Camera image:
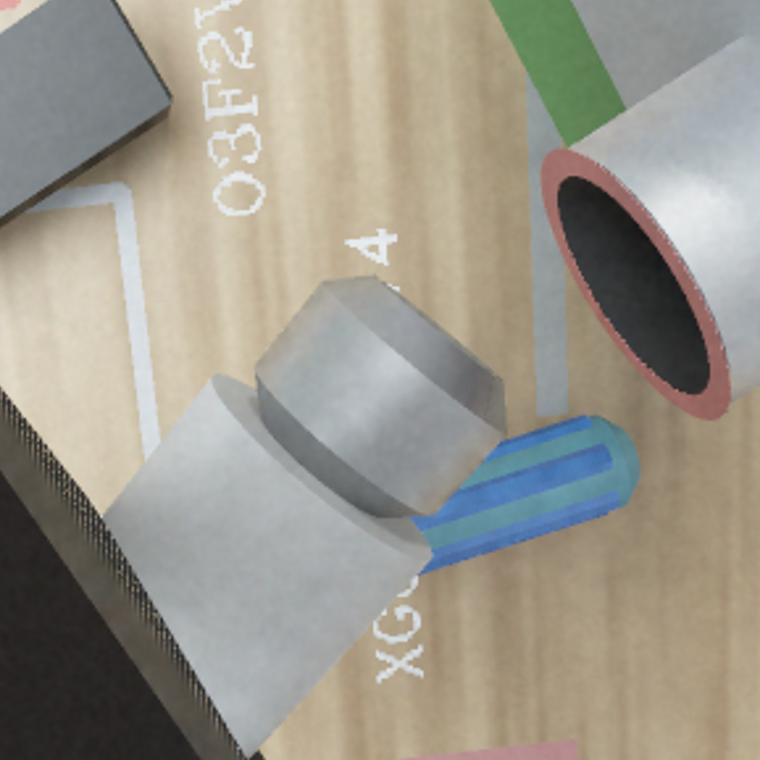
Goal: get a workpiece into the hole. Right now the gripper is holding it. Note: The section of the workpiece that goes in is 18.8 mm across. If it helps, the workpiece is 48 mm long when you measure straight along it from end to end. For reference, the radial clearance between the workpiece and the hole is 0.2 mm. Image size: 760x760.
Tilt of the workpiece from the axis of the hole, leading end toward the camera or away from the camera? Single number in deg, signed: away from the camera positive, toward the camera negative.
-12
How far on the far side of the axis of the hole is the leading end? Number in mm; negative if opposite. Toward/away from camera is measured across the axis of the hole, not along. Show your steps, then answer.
Leading end at [438, 328], hole at [630, 287]
Gap along the axis ≈ 13.2 mm
Pushed straight in, it lands at [588, 232]
Its miss has a component of 6.5 px away from the camera
Scale that way ≈ 4.15 px/mm
Offset = 6.5 / 4.15 = 1.6 mm
Answer: 1.6
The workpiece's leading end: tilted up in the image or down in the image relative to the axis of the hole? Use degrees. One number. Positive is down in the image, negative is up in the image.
-18
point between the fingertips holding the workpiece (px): [150, 652]
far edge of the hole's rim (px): [597, 304]
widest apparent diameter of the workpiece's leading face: 168 px
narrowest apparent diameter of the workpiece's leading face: 6 px
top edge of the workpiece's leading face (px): [374, 274]
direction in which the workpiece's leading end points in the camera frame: [0.60, -0.74, -0.31]
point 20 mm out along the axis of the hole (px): [401, 431]
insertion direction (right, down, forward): [0.84, -0.53, -0.12]
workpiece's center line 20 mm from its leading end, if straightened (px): [221, 466]
